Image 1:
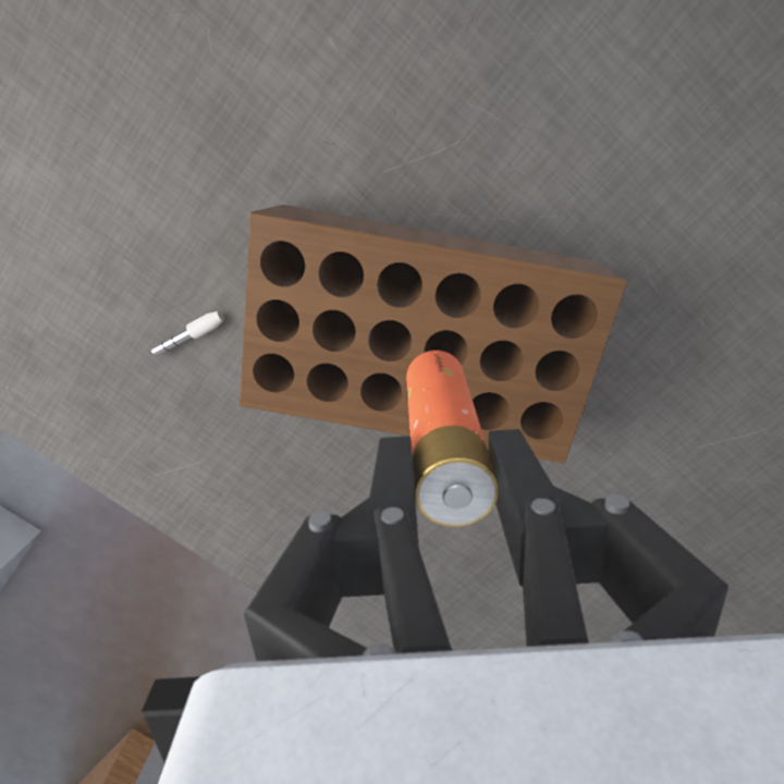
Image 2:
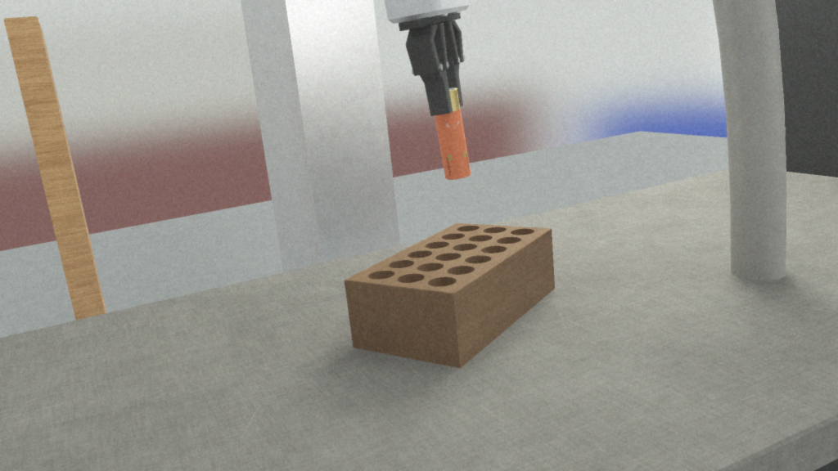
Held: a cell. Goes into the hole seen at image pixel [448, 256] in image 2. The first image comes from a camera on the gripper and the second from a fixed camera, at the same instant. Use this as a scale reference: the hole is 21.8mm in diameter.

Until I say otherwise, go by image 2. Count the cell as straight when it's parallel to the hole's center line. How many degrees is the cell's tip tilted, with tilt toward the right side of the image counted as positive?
4.5°
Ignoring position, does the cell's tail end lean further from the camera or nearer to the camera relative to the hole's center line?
nearer
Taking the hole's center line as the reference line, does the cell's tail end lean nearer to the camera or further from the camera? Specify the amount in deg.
nearer, 2.3 deg
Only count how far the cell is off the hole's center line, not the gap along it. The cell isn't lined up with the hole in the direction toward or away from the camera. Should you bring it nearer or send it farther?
Nearer
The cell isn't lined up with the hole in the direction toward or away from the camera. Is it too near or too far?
Too far
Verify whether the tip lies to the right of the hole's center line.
yes
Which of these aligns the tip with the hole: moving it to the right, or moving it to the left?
left
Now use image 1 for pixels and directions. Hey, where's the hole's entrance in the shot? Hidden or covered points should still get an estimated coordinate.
[445, 351]
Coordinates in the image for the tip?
[434, 376]
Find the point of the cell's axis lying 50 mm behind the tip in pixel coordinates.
[448, 450]
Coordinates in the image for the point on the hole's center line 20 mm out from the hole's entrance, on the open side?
[447, 365]
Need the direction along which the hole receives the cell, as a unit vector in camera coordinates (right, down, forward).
[0.06, -0.38, 0.92]
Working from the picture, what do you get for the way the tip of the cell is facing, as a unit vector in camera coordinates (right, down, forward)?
[-0.01, -0.43, 0.90]
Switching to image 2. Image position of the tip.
[458, 176]
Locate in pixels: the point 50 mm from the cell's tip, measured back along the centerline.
[447, 115]
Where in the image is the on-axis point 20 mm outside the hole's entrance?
[446, 233]
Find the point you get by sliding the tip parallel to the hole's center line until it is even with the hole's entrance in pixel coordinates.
[465, 254]
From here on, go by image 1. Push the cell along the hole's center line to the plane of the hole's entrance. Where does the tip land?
[433, 326]
